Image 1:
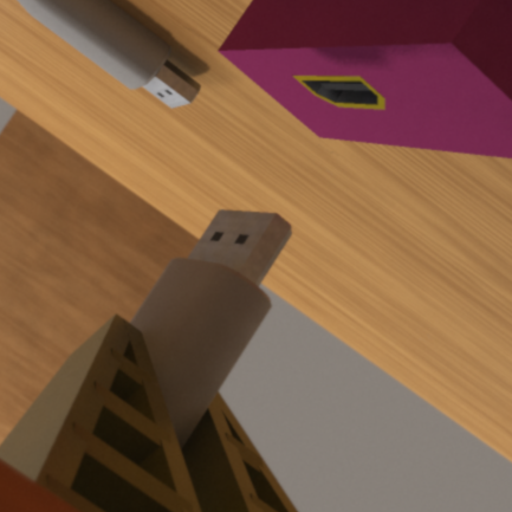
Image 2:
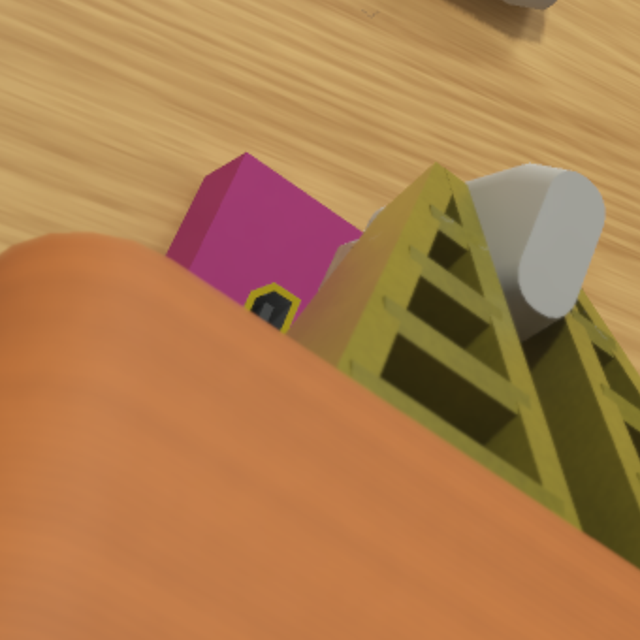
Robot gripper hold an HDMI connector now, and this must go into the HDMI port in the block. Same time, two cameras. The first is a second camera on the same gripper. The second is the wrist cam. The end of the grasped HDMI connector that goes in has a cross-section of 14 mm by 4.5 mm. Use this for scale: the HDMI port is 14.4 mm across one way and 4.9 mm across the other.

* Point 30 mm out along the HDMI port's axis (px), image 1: [209, 289]
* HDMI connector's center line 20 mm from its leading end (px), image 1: [174, 352]
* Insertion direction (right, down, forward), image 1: [0.56, -0.82, 0.07]
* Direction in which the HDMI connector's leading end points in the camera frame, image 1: [0.55, -0.82, 0.18]
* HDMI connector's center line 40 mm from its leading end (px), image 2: [562, 242]
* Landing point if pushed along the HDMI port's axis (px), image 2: [253, 326]

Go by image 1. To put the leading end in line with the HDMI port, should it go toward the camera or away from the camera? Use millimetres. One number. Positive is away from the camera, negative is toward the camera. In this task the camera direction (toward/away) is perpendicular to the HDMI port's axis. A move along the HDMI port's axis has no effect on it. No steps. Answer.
-2

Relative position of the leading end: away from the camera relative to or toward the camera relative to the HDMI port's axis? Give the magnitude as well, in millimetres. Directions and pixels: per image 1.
Away, 2 mm

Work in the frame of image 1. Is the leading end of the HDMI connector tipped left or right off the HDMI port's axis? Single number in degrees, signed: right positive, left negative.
-1

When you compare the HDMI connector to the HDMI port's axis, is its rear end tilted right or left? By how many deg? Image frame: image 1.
Right, 1°
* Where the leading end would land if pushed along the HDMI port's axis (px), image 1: [342, 97]

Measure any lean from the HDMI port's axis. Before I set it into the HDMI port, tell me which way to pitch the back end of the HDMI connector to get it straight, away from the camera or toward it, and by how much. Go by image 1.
Away from the camera by 6°

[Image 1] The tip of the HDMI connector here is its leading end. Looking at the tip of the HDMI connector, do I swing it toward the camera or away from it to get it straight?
Toward
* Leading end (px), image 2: [335, 293]
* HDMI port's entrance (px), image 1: [342, 92]
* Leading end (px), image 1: [259, 220]
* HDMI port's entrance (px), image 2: [256, 341]
